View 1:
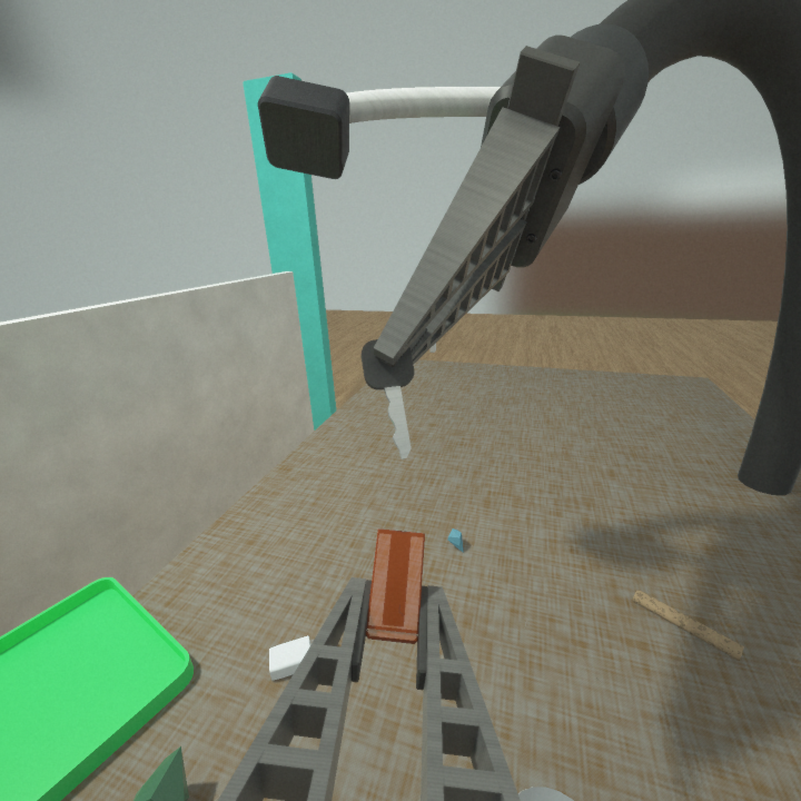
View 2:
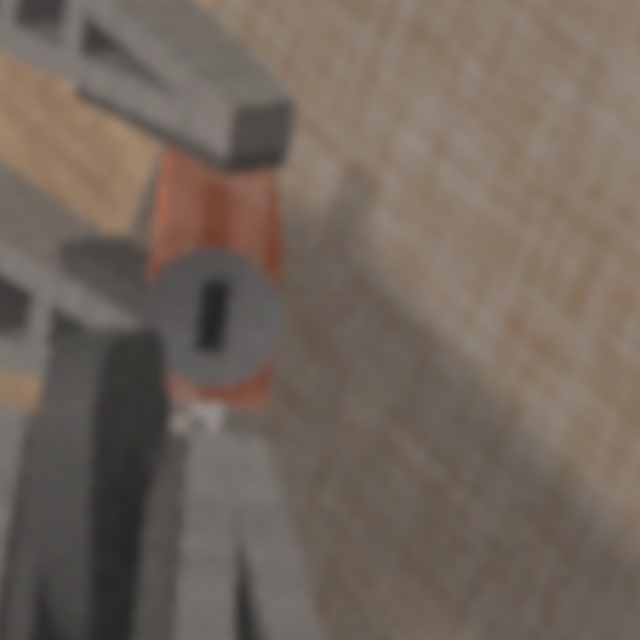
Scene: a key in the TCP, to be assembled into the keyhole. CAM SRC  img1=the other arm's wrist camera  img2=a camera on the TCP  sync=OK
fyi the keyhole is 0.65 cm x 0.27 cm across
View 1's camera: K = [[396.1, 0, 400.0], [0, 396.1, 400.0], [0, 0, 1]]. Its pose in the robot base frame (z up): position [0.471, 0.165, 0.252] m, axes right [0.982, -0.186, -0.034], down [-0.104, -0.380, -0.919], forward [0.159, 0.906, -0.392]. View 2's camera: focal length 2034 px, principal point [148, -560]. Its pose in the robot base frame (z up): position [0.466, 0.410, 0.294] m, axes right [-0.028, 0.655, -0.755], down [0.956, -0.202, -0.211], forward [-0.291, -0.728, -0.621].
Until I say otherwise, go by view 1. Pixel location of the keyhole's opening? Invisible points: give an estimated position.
[401, 533]
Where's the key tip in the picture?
[403, 458]
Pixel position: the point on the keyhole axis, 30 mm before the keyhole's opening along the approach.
[409, 446]
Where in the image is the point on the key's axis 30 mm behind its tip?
[390, 378]
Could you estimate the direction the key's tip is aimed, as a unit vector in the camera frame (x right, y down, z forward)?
[0.17, 0.97, -0.18]
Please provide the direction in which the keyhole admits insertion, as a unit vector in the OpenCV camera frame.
[-0.10, 0.90, -0.43]
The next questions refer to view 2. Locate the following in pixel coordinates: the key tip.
[233, 429]
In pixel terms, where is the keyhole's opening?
[213, 316]
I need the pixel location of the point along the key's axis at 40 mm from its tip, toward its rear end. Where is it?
[86, 510]
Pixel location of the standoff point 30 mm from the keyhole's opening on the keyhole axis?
[212, 474]
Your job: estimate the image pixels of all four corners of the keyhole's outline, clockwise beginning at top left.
[202, 277], [232, 281], [223, 355], [194, 351]
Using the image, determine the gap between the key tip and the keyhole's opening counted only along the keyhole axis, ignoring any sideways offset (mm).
25.8 mm
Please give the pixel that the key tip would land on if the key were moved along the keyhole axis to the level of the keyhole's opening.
[230, 299]
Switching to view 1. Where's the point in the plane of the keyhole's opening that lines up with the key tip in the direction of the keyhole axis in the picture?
[396, 533]
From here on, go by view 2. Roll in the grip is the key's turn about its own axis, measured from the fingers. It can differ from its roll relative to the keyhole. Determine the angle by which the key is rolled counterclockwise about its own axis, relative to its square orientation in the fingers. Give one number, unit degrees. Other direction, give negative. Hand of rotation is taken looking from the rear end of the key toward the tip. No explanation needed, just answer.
6
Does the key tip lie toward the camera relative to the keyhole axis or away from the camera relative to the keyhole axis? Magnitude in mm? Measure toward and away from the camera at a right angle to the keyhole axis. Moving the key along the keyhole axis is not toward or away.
toward, 1.5 mm
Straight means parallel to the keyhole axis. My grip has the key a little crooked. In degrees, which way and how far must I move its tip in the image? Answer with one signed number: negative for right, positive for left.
13°
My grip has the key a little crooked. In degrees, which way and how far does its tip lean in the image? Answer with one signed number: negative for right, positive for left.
-13°
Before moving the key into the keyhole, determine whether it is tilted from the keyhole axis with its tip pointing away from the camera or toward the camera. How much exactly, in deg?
away, 17°
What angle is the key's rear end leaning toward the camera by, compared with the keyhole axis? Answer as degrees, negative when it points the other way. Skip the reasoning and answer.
17
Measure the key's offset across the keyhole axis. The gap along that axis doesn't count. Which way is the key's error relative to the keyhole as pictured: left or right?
Right
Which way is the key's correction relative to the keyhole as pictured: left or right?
Left
